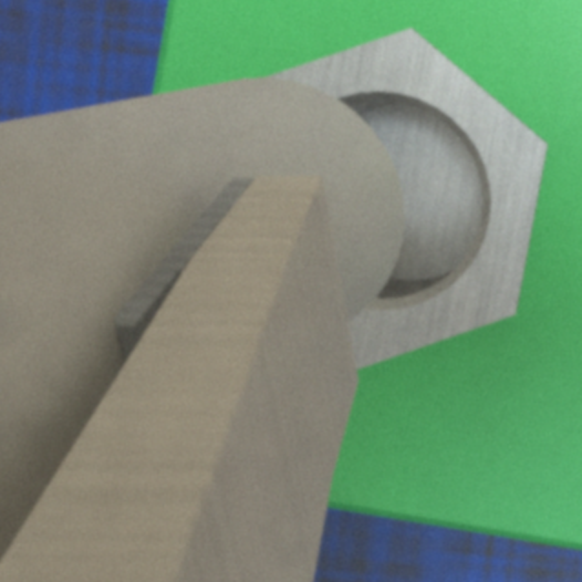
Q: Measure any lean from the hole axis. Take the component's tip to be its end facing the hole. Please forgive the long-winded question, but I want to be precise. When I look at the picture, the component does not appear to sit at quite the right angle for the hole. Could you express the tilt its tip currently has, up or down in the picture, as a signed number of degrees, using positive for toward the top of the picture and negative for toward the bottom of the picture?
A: +5°
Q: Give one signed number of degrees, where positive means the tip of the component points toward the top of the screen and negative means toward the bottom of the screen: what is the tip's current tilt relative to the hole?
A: 5
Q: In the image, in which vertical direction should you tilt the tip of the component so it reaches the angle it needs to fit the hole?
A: Down
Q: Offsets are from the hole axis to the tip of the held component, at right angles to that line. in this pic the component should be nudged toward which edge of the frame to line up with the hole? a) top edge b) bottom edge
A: b
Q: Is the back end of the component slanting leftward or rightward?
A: It slants leftward.
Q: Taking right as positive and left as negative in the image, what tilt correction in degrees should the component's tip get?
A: -4°
